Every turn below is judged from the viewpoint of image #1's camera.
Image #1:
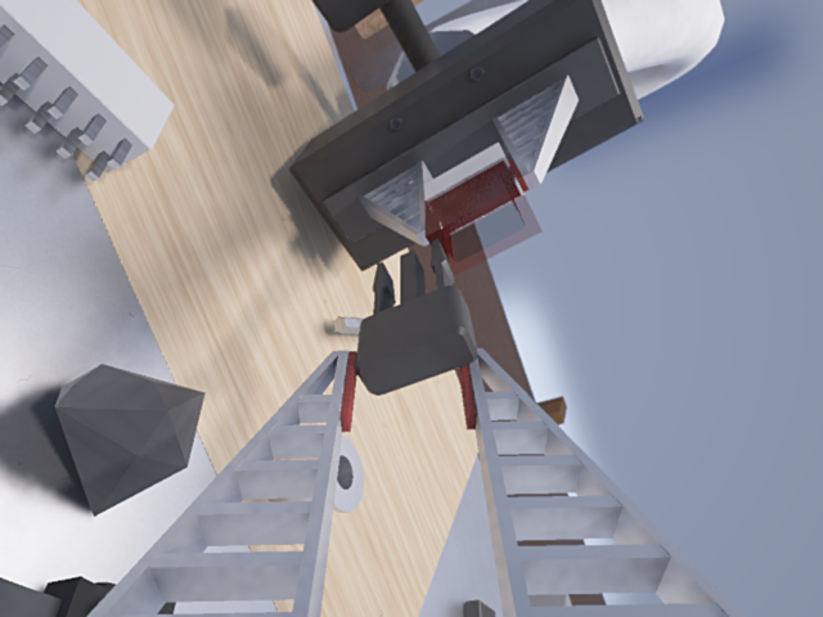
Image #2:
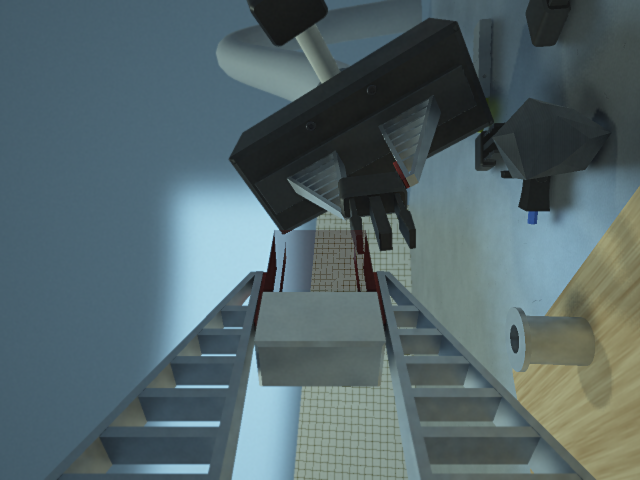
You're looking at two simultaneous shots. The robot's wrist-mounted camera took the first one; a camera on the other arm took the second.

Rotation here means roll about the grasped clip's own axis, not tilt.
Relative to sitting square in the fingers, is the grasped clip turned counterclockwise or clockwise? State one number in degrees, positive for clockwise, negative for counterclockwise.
-24
